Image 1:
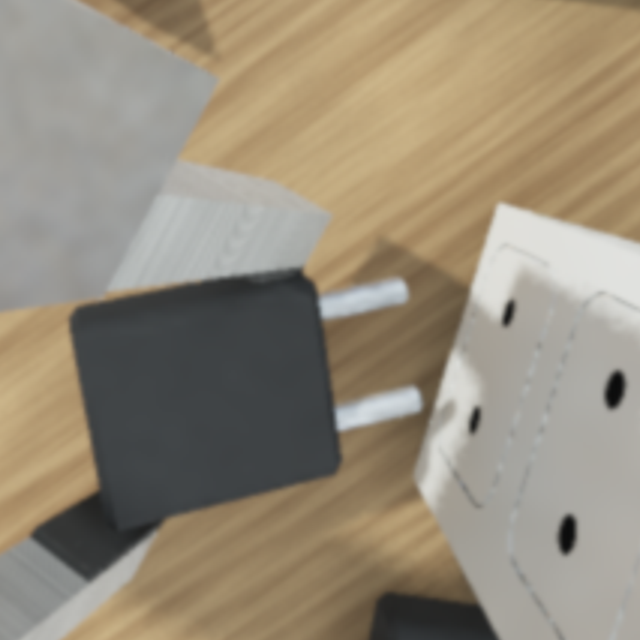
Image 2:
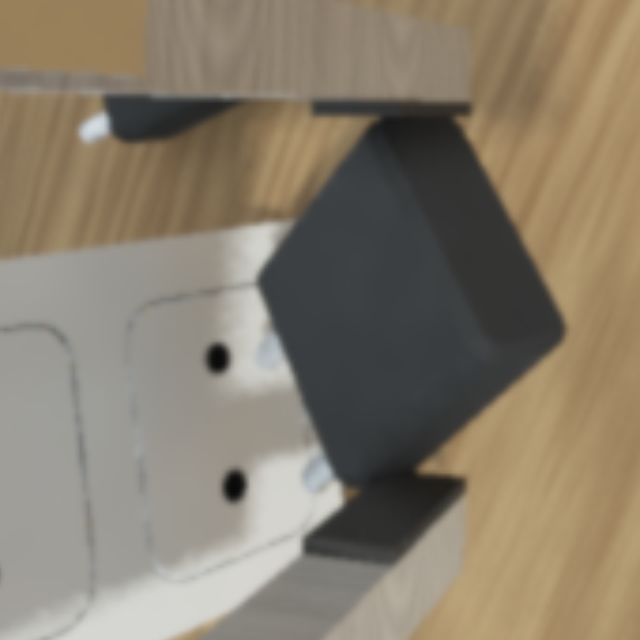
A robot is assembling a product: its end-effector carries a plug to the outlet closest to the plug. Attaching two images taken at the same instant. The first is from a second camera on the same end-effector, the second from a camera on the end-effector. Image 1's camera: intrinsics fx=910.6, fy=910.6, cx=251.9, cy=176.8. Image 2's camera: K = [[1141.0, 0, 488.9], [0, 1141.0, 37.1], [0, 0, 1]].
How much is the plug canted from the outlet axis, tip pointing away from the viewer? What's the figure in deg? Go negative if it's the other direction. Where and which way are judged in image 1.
+6

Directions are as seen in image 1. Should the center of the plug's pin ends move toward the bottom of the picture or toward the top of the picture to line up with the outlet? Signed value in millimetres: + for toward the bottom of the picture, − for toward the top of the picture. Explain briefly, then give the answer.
Tip at [410, 343], outlet at [491, 366]
Gap along the axis ≈ 14.3 mm
Pushed straight in, it lands at [491, 366]
Its miss has a component of 0.3 px toward the top of the picture
Scale that way ≈ 6.04 px/mm
Offset = 0.3 / 6.04 = 0.0 mm
Final answer: 0.0

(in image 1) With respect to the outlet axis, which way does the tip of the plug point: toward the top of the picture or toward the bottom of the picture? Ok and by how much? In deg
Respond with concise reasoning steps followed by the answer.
Tip at [410, 343]
50 mm back along its center line: [110, 413]
If it were straight, that would be at [118, 262]
The difference has a component of 145.4 px toward the bottom of the picture
At about 6.42 px/mm, that's 145.4 / 6.42 = 22.6 mm
Its rear end leans asin(22.6 / 50) = 27° that way, so its tip points toward the top of the picture
Final answer: 27 degrees up

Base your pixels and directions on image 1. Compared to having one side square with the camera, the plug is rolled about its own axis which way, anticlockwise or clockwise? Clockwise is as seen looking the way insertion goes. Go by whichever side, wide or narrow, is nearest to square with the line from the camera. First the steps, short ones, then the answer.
Across its tip, its midline runs from [401, 276] to [418, 409]
Square to the camera, that would run from [392, 275] to [428, 414]
So it's rolled about 21° clockwise
Final answer: Clockwise

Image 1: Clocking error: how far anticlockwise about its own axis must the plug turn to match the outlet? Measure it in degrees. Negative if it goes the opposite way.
+1
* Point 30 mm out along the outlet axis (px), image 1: [320, 319]
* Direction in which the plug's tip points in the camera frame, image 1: [0.96, -0.18, 0.20]
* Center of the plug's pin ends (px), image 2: [289, 418]
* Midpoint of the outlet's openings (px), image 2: [226, 421]
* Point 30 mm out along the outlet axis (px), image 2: [365, 413]
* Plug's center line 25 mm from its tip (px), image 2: [364, 337]
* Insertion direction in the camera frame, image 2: [-0.77, 0.24, 0.59]
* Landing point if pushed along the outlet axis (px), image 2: [226, 421]

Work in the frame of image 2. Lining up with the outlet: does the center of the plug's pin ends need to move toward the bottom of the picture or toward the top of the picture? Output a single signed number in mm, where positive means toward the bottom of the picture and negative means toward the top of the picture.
0.0

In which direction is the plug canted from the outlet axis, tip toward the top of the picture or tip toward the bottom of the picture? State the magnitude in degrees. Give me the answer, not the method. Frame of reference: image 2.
23 degrees down

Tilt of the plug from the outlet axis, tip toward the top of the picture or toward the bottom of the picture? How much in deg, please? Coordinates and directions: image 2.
23 degrees down
